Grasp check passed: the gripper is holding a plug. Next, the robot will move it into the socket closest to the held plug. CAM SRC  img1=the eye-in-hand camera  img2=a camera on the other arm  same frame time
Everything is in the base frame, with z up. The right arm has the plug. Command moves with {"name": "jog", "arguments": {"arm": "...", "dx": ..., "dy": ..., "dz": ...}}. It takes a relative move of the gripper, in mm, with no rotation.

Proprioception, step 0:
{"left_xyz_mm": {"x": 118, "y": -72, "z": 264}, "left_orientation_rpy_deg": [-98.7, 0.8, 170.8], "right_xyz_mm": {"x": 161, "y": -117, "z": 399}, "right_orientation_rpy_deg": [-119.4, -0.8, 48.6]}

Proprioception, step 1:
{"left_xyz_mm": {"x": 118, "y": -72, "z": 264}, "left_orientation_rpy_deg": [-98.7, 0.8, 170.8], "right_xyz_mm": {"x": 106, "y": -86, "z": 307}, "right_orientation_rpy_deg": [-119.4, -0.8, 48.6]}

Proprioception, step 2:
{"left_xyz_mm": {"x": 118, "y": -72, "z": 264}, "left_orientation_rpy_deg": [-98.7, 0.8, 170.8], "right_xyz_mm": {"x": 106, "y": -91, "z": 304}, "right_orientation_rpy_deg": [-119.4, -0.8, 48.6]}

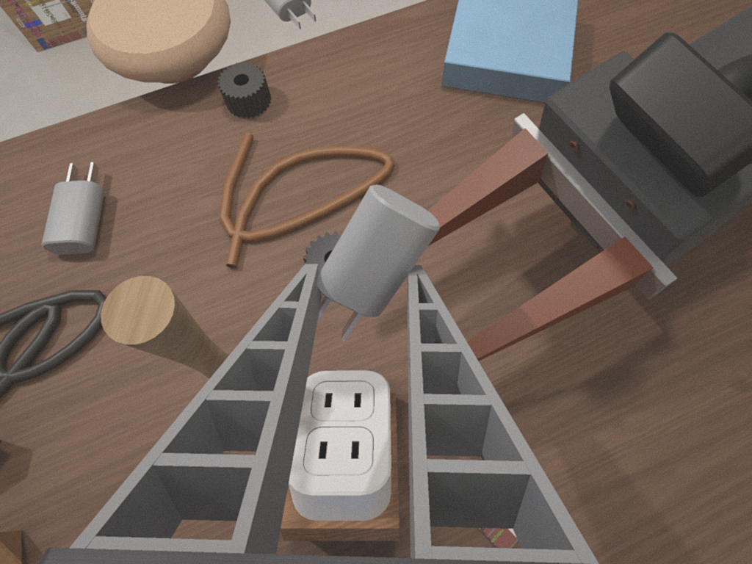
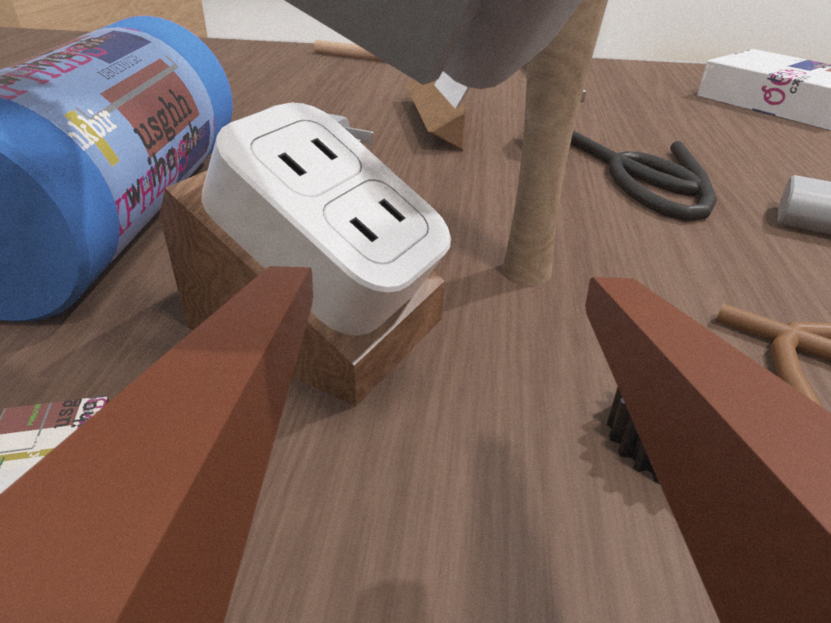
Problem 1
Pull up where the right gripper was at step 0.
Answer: {"x": 161, "y": -117, "z": 399}
